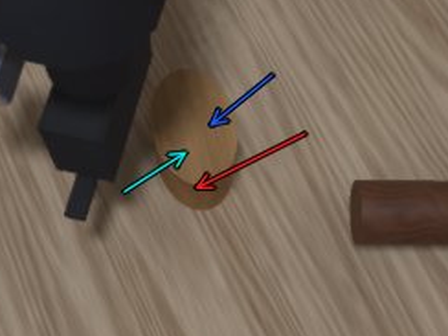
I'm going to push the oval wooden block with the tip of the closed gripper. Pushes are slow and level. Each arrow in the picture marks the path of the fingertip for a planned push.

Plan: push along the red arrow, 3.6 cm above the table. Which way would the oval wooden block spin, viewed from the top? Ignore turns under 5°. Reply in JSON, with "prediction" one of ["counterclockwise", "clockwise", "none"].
{"prediction": "clockwise"}
